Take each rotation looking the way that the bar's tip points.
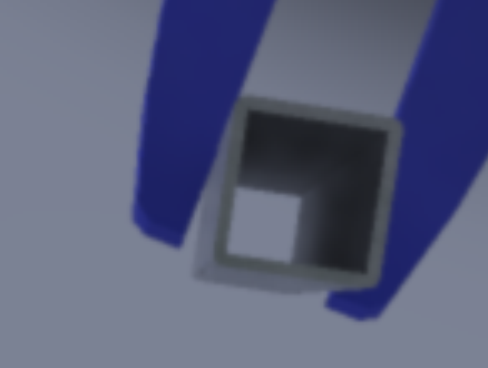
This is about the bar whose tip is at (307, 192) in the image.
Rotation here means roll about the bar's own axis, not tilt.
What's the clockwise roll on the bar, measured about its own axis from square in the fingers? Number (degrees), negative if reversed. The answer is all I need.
13
